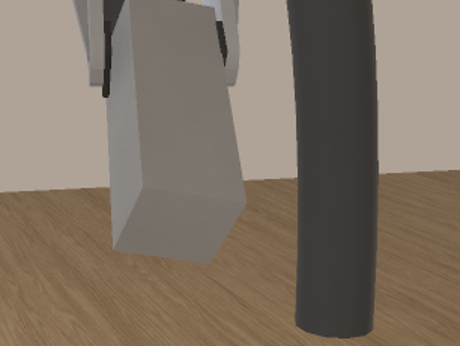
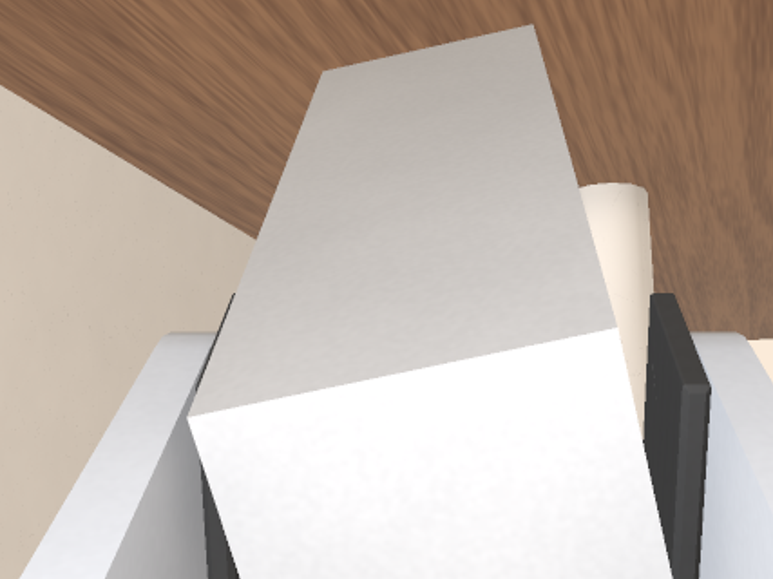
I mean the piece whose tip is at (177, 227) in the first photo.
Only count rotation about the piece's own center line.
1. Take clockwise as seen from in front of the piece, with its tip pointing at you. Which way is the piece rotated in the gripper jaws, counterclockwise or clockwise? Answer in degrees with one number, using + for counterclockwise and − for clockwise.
-13
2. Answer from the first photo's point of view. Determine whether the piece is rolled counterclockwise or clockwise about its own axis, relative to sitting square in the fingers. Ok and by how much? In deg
13° clockwise
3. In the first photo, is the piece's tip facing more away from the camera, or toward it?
toward
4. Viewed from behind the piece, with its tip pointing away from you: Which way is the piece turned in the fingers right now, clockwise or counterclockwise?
counterclockwise
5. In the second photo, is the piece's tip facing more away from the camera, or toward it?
away
